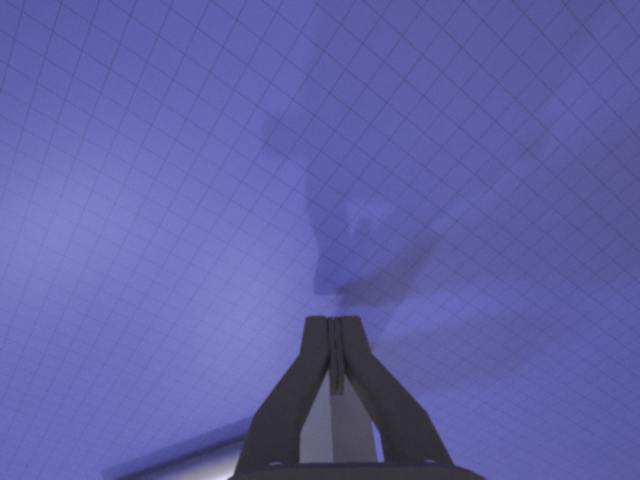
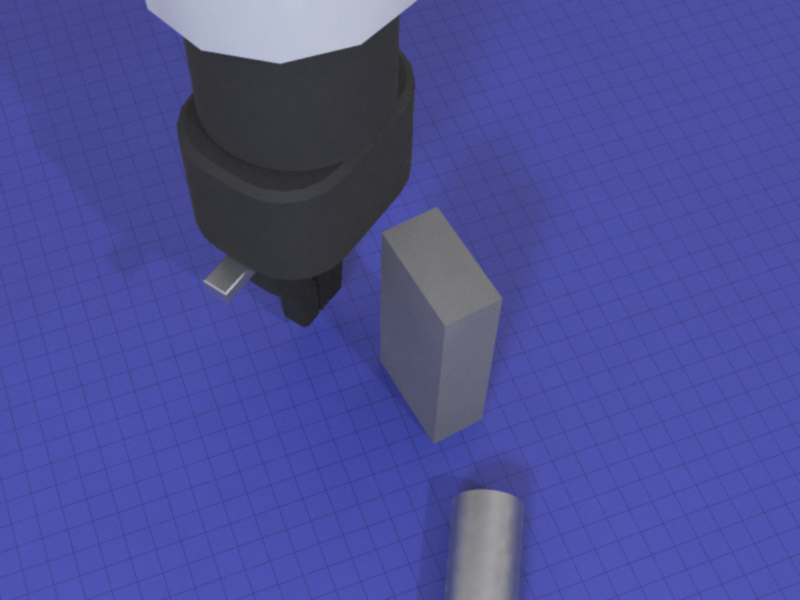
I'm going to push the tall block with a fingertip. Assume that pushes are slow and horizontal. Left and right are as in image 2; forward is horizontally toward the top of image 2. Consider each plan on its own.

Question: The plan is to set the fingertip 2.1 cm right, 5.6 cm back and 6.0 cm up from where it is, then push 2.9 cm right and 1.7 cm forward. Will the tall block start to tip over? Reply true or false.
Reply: true

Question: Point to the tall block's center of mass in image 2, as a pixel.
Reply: (435, 332)

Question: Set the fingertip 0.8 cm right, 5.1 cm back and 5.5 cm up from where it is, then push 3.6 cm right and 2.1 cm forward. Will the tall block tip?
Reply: Yes.
